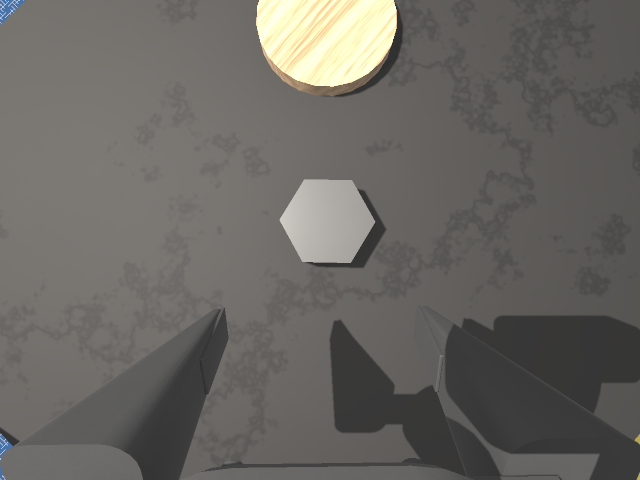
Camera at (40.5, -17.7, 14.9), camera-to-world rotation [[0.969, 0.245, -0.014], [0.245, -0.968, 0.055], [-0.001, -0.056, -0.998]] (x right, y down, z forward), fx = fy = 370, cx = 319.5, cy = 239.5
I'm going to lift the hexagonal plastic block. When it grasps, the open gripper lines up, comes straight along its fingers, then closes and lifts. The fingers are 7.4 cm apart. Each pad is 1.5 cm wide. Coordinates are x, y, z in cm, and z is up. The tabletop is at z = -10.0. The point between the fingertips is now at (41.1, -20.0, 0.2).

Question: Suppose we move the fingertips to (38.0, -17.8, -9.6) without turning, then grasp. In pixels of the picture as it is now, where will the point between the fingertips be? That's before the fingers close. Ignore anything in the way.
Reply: (283, 253)

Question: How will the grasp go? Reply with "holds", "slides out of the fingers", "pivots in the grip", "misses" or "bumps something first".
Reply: bumps something first

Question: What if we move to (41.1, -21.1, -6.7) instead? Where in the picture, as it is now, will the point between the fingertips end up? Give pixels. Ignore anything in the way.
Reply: (315, 321)

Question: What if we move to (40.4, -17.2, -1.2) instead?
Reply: (320, 249)
